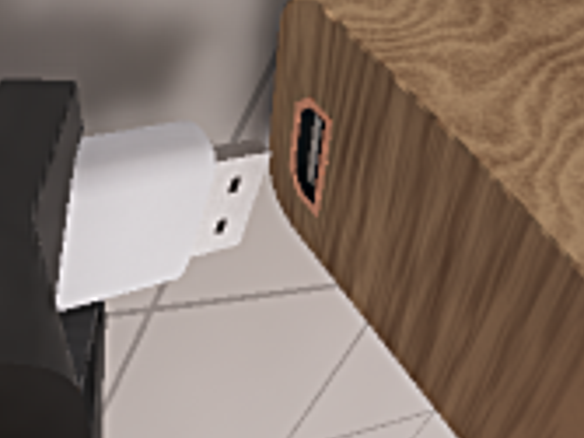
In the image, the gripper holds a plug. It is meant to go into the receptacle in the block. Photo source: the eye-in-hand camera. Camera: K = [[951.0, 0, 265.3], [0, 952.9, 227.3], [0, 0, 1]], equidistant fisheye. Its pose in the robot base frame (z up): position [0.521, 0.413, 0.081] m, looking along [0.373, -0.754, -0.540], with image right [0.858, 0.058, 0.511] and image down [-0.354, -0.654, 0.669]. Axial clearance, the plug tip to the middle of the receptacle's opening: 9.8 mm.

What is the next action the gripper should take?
Swing the plug's tail end 7.1° down in the image and 15.5° away from the camera, pivoting on its tip. Shift the plug 1 mm up in the image and 1 mm away from the camera. Then guide it straight in.

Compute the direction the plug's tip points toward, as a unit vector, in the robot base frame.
[0.96, -0.28, -0.07]

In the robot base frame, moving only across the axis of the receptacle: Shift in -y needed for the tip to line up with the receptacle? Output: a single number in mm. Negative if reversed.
0

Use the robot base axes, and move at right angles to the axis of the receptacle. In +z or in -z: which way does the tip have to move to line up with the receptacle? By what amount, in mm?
-z, 1 mm

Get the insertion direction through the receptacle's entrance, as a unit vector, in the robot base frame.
[1.00, 0.00, 0.00]

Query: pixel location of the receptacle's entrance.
(308, 153)

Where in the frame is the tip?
(245, 187)

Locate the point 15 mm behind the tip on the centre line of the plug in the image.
(138, 211)

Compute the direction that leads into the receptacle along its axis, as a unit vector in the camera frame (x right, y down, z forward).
[0.86, -0.35, 0.37]

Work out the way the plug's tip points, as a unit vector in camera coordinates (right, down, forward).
[0.77, -0.20, 0.61]

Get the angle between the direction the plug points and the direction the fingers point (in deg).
53.2°

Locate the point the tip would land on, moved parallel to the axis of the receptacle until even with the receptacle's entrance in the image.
(314, 160)
